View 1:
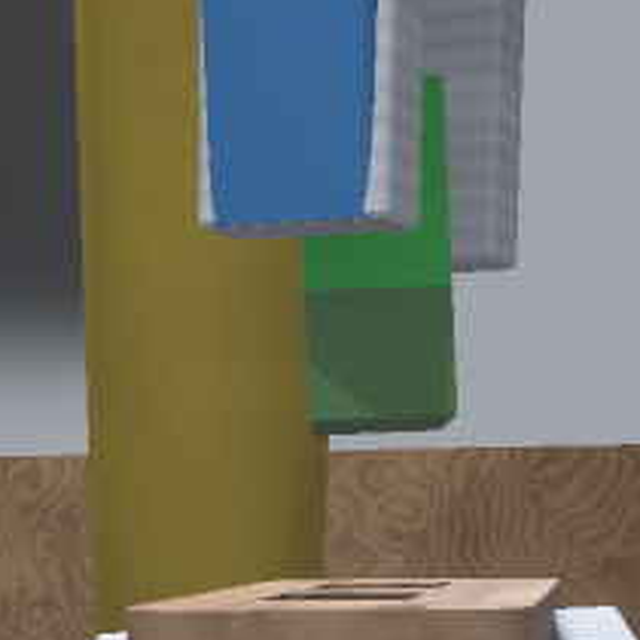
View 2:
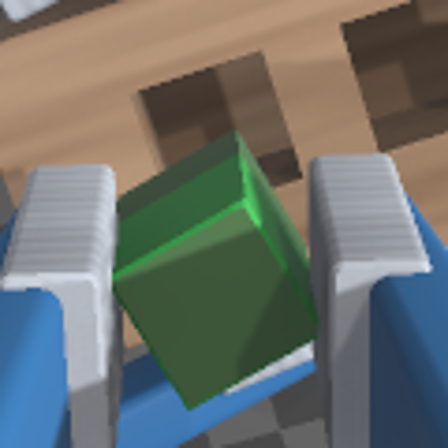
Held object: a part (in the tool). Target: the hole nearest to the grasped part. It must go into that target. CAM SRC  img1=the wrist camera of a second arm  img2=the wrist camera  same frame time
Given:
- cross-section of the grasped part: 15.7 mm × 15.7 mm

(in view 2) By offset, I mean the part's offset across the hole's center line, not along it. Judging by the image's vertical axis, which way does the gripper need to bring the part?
Up

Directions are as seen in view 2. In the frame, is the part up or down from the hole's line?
It's down from the line in the frame.

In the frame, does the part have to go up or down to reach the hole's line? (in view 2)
It has to go up in the frame.

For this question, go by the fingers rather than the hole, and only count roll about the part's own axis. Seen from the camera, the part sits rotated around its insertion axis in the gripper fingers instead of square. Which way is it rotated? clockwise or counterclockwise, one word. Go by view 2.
counterclockwise

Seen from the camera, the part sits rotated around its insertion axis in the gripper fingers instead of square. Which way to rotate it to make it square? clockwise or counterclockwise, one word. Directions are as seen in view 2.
clockwise

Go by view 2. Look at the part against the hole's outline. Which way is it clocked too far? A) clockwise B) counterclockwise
B

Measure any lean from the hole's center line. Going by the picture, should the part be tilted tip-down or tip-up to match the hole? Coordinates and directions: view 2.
tip-up

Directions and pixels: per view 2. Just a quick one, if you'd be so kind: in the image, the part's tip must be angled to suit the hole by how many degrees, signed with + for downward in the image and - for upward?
-2.4°

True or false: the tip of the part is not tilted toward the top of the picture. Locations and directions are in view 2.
True

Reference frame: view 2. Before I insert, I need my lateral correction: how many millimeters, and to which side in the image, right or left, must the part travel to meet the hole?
1 mm, right
